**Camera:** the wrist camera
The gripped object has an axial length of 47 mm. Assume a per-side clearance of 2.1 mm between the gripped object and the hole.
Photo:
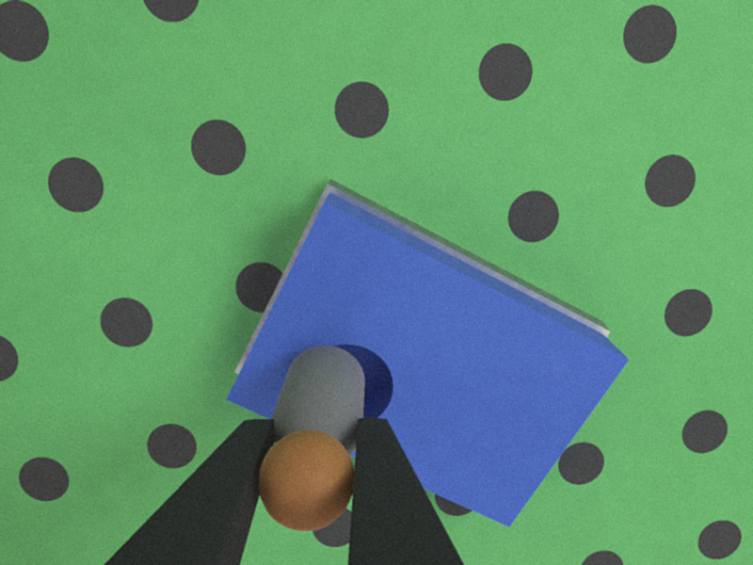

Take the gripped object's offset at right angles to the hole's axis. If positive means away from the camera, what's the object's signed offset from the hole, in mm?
-2.2 mm

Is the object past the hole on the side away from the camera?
No

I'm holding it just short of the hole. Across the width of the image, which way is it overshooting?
To the left.

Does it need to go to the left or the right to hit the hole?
right

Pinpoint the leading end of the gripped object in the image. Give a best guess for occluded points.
[326, 380]

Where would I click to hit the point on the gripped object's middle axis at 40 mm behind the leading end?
[306, 484]

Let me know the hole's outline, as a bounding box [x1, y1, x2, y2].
[301, 344, 393, 427]

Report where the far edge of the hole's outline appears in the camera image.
[341, 427]

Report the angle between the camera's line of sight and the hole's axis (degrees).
28°

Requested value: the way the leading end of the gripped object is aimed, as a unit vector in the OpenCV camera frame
[0.00, -0.29, 0.96]

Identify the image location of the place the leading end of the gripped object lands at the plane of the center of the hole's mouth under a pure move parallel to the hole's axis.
[326, 376]

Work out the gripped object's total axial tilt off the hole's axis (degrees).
0°
